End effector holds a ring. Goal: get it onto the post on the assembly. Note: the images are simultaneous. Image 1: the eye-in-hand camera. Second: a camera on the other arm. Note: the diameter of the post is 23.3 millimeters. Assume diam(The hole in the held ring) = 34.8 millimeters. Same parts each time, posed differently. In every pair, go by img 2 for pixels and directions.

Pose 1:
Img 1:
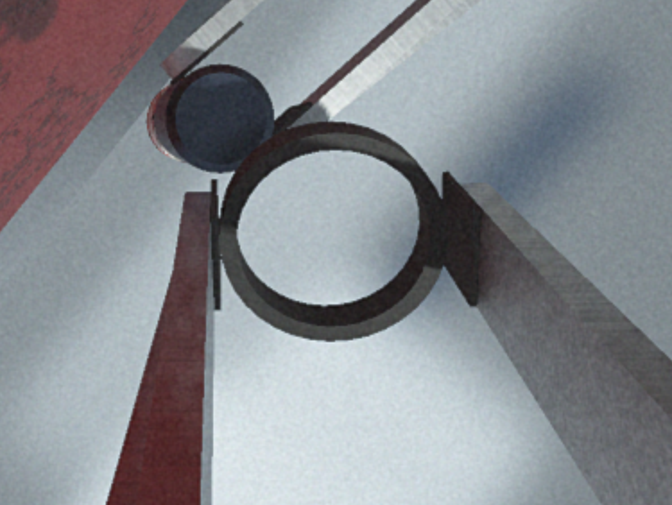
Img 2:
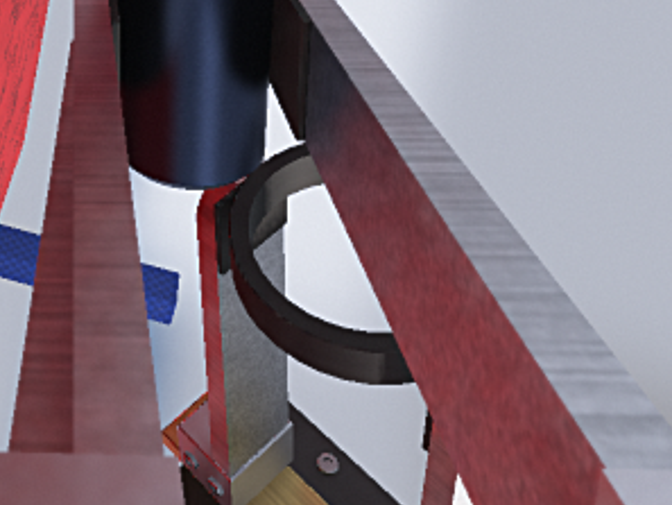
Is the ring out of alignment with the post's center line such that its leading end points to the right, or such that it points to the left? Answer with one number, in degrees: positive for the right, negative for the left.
-3
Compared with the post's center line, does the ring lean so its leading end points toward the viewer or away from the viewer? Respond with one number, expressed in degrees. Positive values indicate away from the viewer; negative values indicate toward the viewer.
-17
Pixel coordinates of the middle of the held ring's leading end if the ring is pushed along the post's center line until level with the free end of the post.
[368, 156]

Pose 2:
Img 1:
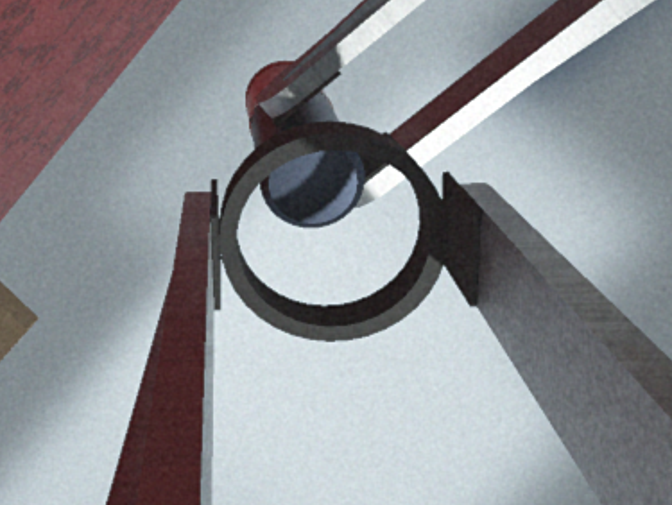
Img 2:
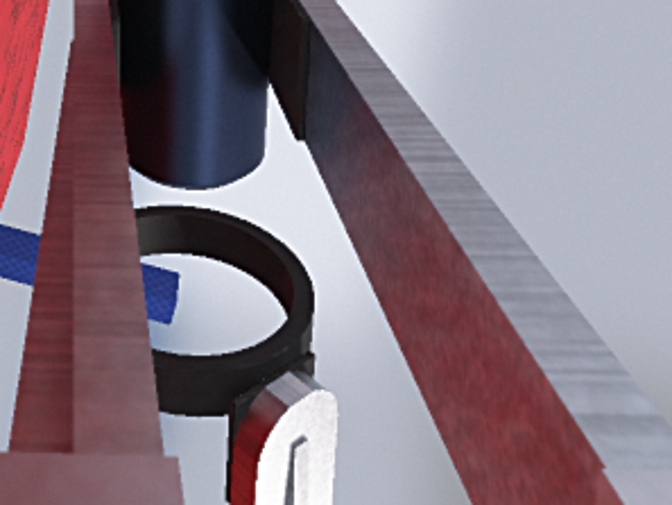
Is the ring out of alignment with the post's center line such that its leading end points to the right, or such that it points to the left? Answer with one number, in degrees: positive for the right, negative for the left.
0
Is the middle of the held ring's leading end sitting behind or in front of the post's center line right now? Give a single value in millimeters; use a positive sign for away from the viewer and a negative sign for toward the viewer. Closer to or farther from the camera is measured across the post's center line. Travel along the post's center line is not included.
0
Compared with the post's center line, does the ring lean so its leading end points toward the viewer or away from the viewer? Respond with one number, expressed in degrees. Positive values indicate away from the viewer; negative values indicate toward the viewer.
0
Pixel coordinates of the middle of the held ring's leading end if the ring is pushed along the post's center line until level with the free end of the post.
[187, 154]

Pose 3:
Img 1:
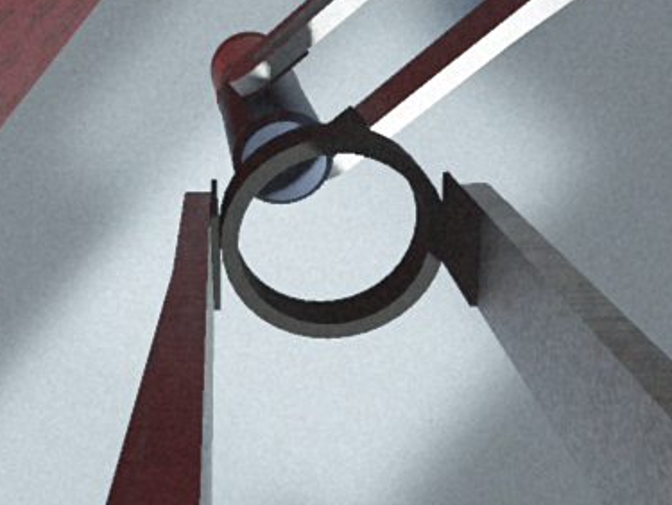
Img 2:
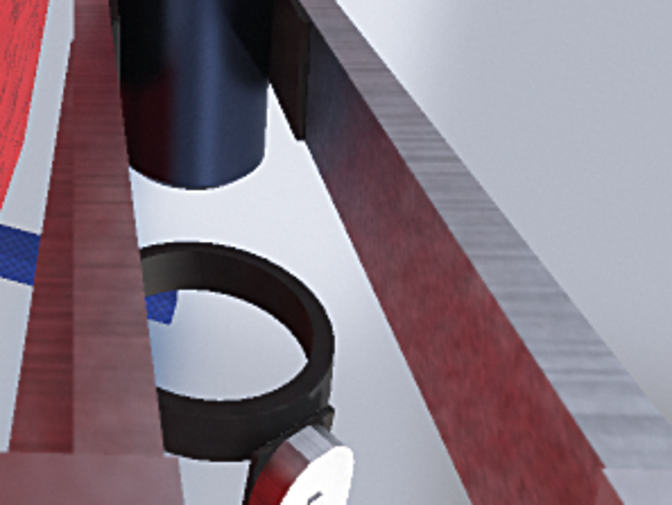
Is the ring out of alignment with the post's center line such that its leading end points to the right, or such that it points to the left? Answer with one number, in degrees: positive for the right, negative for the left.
0
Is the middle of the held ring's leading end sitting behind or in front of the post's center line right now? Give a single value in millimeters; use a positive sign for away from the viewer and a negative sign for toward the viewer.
-2
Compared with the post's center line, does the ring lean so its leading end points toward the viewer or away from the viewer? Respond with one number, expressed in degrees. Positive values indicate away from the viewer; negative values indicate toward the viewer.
0
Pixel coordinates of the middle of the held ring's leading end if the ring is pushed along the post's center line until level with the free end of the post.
[208, 162]

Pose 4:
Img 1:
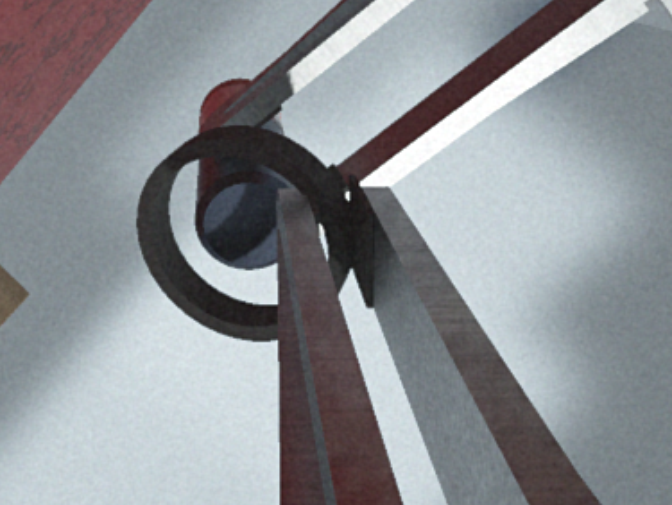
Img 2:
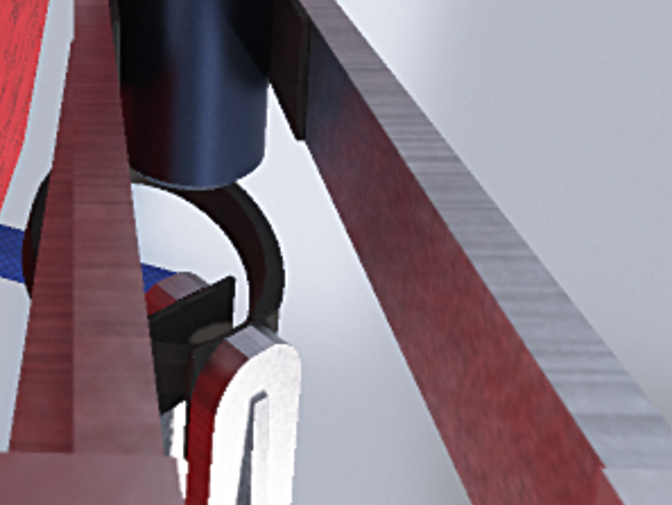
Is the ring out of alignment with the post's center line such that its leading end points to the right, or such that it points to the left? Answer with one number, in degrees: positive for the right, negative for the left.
14
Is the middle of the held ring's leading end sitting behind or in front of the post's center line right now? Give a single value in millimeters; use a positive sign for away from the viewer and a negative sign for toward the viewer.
-4
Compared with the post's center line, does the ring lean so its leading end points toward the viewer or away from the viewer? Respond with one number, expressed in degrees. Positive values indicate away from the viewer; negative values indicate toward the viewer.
-17
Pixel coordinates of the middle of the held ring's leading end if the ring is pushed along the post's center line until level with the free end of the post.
[158, 167]

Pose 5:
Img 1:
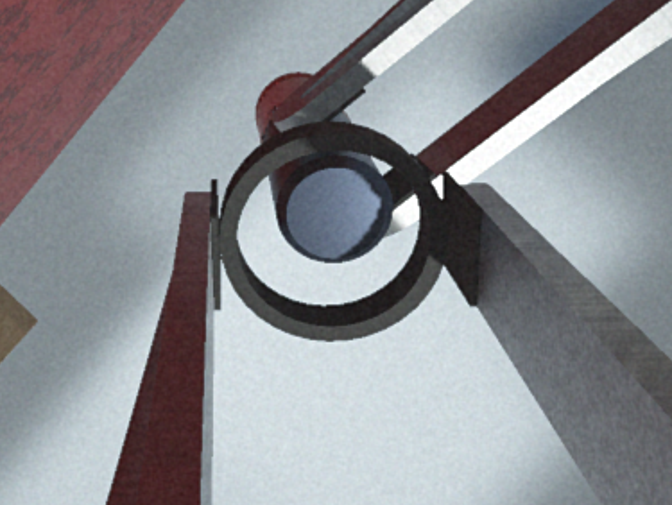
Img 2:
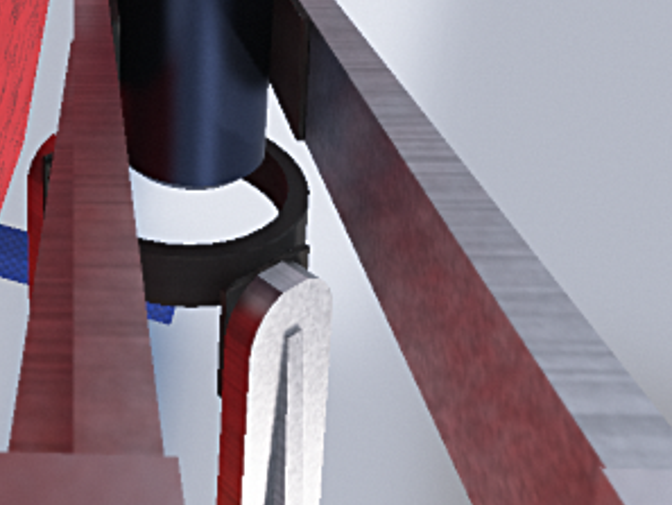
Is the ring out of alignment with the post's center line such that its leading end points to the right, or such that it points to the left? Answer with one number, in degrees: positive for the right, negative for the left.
0
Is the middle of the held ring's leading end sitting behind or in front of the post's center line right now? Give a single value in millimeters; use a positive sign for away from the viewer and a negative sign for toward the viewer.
2
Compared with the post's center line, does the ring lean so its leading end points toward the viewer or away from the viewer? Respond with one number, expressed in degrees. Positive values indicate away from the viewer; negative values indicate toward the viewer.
0
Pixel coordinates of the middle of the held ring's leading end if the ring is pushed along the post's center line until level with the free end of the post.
[176, 148]
